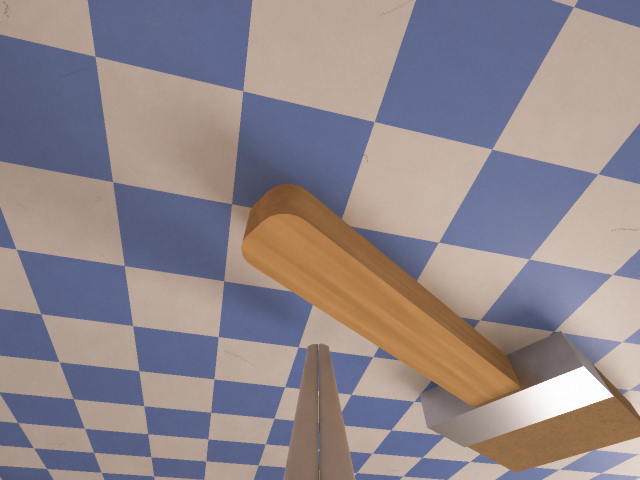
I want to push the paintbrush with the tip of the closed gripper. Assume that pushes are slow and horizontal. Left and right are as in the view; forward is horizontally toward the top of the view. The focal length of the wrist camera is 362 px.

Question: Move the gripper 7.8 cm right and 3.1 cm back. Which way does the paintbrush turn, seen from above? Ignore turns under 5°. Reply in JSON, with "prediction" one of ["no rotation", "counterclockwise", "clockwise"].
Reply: {"prediction": "no rotation"}

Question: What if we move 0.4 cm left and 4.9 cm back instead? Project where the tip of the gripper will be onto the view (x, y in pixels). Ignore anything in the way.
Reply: (309, 422)
